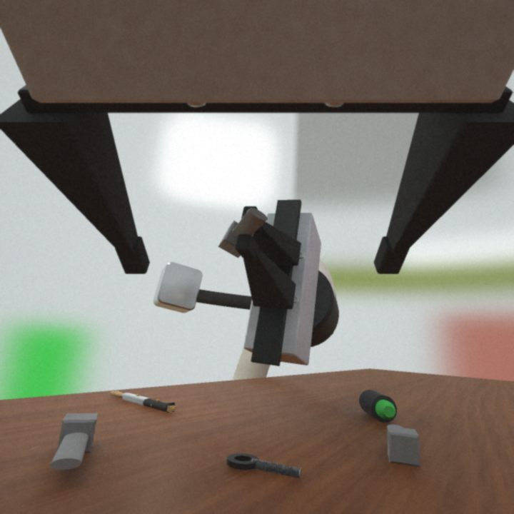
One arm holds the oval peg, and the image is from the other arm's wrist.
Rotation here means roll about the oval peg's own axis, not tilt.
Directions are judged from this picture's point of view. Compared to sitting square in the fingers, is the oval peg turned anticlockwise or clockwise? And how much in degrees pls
15° clockwise

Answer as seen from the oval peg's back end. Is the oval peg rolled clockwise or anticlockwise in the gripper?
Anticlockwise

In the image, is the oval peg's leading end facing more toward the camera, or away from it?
Toward

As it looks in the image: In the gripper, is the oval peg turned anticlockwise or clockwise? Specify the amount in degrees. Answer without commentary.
15° clockwise
